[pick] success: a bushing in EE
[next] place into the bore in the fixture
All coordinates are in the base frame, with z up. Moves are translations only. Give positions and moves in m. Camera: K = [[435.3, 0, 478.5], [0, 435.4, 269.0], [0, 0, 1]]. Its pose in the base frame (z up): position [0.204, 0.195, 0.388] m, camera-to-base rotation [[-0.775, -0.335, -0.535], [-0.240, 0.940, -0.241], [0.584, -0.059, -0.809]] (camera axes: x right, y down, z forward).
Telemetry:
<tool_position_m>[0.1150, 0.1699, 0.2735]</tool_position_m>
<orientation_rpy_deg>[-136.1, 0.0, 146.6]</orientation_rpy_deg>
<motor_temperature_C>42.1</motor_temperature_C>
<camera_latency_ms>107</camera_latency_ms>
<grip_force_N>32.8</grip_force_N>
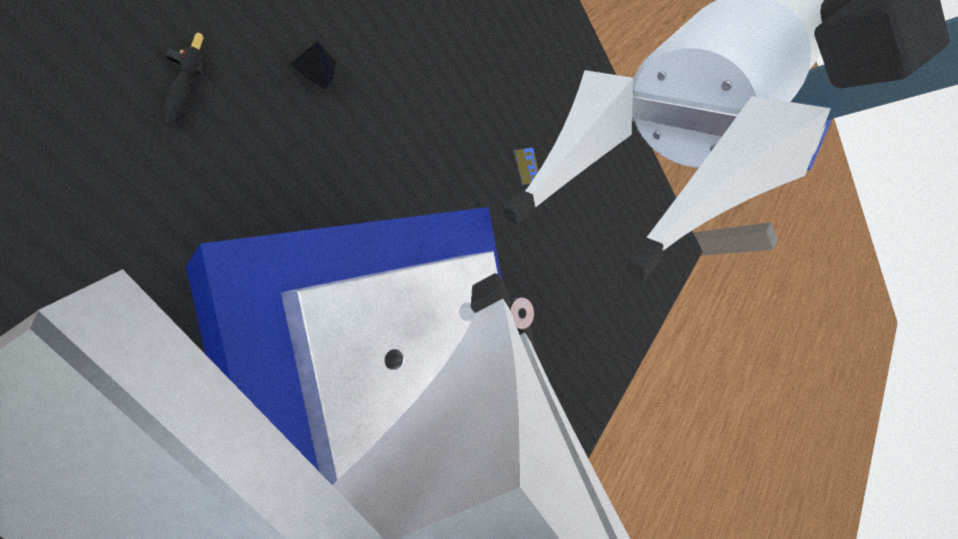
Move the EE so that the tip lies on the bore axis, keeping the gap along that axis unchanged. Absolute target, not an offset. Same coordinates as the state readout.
[0.1300, 0.1928, 0.2735]

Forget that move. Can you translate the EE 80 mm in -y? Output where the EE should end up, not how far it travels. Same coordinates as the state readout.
[0.1150, 0.0899, 0.2735]
